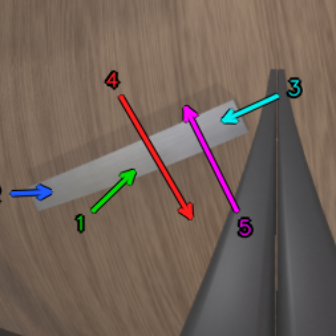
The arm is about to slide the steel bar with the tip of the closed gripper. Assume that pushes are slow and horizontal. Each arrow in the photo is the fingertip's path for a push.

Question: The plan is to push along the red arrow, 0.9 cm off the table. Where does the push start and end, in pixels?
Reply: From [121, 96] to [190, 216]

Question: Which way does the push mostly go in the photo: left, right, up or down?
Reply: down

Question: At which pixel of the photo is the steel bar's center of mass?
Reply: [117, 166]

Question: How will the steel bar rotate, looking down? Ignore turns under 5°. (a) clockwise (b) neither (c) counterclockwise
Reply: a
